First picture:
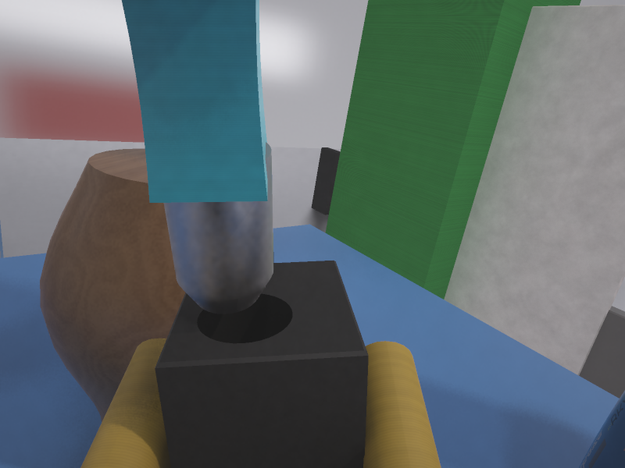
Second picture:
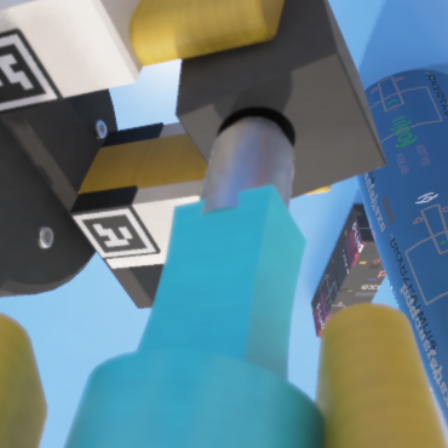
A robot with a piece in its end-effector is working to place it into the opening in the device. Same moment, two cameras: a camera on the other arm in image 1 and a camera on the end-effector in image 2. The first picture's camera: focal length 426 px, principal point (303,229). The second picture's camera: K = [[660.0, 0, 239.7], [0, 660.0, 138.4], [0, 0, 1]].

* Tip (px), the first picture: (227,292)
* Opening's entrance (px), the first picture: (245,315)
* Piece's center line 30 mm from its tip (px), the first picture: (209,88)
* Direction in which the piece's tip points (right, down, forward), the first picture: [-0.02, 0.86, 0.51]
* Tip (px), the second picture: (257,138)
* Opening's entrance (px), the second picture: (256,139)
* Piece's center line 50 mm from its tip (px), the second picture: (202,419)
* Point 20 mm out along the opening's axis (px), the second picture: (260,215)
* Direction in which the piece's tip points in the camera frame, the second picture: [0.15, -0.67, 0.73]
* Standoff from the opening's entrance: 3.5 mm
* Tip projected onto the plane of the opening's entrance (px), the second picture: (256,126)
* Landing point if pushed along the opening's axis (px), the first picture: (229,312)

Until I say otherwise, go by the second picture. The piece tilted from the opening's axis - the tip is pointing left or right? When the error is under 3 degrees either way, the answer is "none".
Right

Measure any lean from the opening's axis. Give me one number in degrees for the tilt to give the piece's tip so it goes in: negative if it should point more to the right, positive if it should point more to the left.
+9.8°

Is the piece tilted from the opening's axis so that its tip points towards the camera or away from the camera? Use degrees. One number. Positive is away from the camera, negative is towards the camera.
-5.4

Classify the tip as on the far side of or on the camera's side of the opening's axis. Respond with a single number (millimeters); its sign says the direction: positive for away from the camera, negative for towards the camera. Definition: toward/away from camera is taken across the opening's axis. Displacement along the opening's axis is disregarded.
-2.7

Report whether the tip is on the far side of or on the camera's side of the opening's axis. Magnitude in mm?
Camera's side, 2.7 mm

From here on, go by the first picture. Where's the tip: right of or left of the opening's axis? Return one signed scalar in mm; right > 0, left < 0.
-2.3

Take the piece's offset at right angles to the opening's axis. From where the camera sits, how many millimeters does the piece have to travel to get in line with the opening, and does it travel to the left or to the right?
2.3 mm, to the right
